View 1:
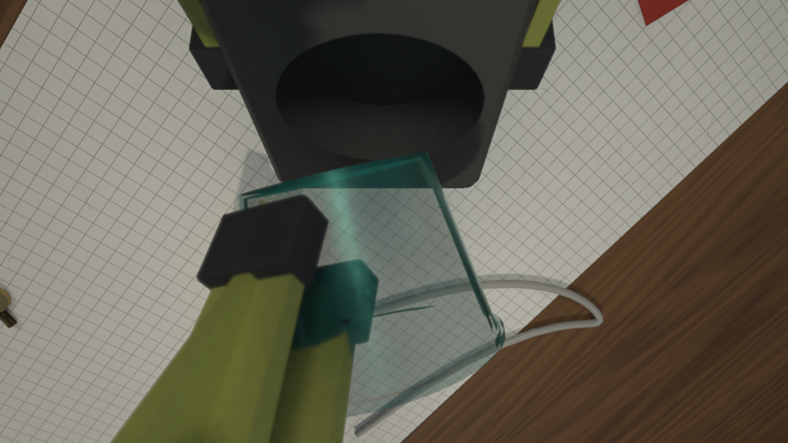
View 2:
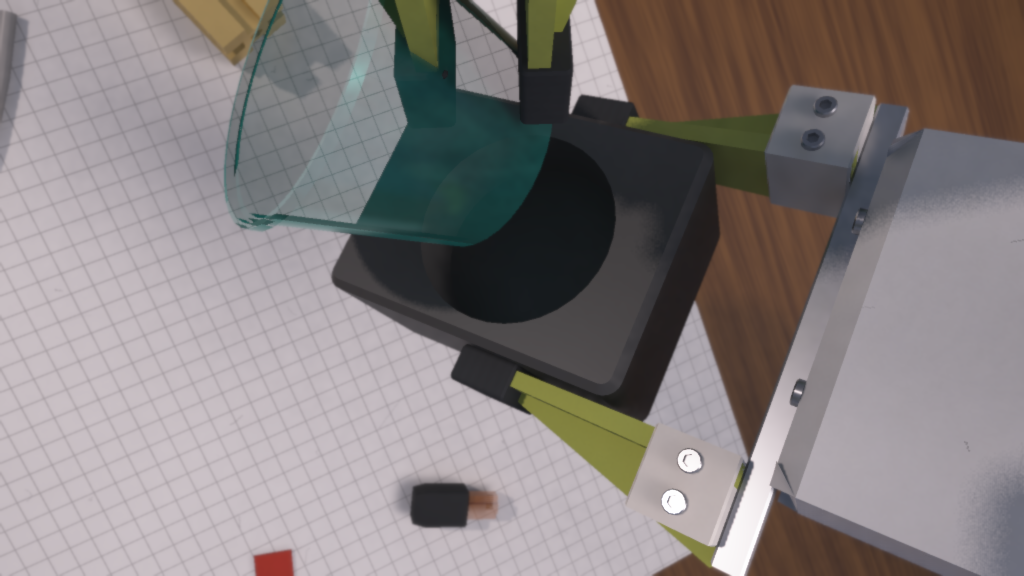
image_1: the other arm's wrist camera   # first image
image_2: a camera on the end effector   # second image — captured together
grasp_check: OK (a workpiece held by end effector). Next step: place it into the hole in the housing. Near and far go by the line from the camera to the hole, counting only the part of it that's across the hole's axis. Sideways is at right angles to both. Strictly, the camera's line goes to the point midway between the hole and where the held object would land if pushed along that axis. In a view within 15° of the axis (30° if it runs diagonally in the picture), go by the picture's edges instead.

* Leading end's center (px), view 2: [482, 148]
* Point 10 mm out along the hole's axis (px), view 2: [499, 206]

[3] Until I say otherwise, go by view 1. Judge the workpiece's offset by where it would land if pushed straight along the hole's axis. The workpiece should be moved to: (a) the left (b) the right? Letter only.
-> b

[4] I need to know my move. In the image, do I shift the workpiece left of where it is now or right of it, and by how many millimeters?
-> Right of it, 10.1 mm
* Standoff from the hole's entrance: 12.3 mm
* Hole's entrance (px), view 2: [513, 225]
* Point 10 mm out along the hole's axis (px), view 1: [380, 146]

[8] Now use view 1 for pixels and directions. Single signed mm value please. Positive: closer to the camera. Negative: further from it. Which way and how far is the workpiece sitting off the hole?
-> -9.7
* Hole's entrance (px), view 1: [380, 108]
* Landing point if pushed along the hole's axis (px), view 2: [500, 174]
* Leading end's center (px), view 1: [334, 174]
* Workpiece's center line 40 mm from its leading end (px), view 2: [312, 73]
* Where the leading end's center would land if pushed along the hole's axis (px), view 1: [336, 129]

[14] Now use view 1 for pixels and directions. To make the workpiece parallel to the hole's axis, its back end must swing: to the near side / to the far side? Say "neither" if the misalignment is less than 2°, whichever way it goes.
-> Near side

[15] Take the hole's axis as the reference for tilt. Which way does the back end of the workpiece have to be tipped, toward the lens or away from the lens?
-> Toward the lens
